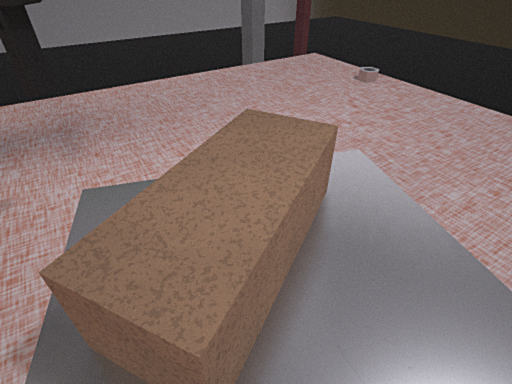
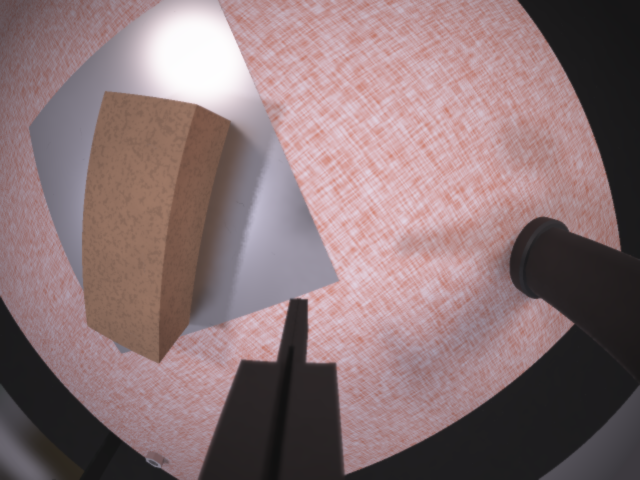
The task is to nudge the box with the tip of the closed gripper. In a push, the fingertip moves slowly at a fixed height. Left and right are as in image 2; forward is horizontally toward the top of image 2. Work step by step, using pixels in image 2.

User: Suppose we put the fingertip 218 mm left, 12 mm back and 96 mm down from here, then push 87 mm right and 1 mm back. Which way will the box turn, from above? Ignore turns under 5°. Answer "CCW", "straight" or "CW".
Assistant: Center of mass: [143, 228]
Path: [105, 263] to [169, 267]
Looking along the push, its line passes 43 mm right of the center of mass.
Pushing on the right turns it counterclockwise.
Answer: CCW
